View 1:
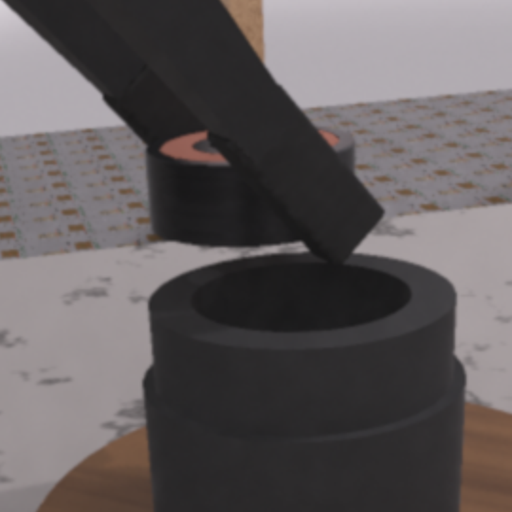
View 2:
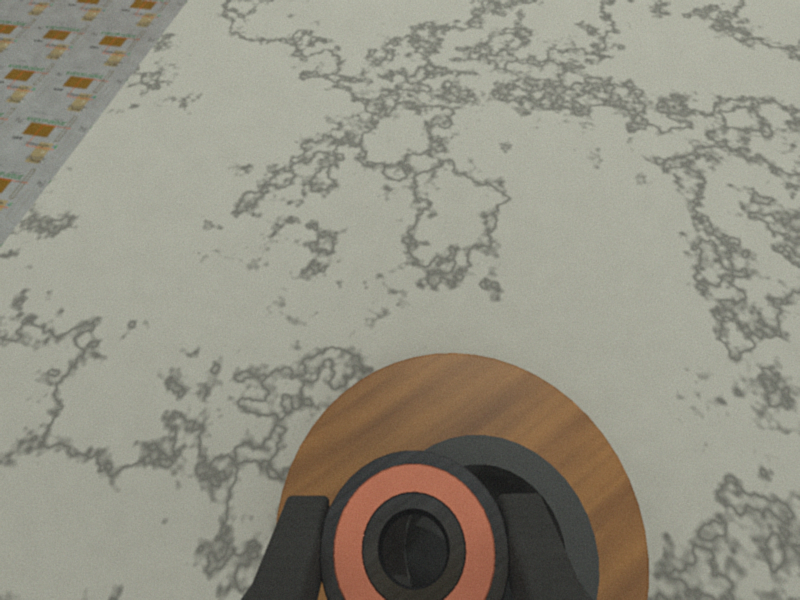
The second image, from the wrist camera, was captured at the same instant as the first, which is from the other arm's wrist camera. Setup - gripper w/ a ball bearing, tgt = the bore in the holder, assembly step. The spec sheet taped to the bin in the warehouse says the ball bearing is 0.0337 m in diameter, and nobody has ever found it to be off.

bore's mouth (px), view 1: (300, 294)
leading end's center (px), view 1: (252, 219)
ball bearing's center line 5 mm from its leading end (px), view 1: (251, 189)
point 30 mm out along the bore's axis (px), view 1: (295, 97)
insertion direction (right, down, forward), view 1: [0.06, 0.89, 0.44]
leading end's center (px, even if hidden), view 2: (414, 549)
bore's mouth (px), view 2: (484, 547)
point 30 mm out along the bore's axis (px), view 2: (505, 541)
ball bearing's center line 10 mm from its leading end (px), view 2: (413, 548)
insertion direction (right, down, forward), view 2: [0.04, 0.48, 0.87]
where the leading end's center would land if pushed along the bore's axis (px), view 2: (415, 550)
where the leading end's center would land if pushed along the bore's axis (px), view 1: (254, 272)

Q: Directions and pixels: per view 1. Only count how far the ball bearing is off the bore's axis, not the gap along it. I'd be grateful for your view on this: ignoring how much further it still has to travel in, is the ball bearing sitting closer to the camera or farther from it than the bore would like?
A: farther

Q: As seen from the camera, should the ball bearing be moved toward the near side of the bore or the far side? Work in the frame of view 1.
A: near
